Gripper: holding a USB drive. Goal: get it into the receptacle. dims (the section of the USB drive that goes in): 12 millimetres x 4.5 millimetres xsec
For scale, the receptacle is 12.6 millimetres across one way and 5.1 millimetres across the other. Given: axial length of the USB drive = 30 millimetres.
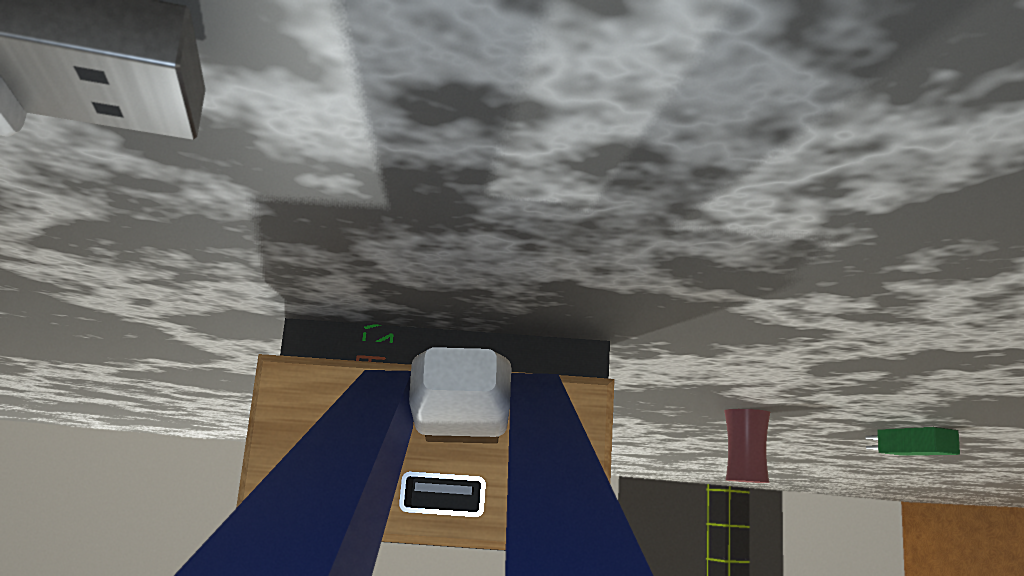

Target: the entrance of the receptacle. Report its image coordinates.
(442, 494)
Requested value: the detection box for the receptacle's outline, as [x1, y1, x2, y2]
[403, 475, 481, 512]
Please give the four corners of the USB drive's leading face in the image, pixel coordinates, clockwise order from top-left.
(427, 415), (498, 417), (498, 444), (425, 442)
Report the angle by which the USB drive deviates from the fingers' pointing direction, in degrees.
39°
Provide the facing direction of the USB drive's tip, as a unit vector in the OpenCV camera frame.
[-0.04, 0.42, 0.91]
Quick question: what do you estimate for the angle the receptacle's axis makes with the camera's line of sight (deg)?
4°
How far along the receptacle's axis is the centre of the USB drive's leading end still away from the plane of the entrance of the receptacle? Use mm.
Hard to tell from nearly end-on: about 0 to 14 mm. A look from the side would help.
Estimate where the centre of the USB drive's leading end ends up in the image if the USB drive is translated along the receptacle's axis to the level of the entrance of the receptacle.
(463, 431)
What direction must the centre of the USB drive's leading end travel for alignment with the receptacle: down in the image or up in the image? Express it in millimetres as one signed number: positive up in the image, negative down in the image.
-10.4
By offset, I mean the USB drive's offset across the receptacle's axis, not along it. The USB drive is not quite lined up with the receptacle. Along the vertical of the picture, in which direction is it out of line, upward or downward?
Upward
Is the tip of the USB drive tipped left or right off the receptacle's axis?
Left
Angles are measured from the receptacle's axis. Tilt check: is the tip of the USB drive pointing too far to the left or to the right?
left
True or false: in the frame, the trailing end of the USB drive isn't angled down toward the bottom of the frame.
True
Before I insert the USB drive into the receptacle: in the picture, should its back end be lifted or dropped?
Dropped
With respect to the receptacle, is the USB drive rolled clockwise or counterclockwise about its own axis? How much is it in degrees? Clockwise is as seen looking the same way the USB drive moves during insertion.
Counterclockwise, 3°
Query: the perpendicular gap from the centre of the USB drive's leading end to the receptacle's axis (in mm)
10.9 mm
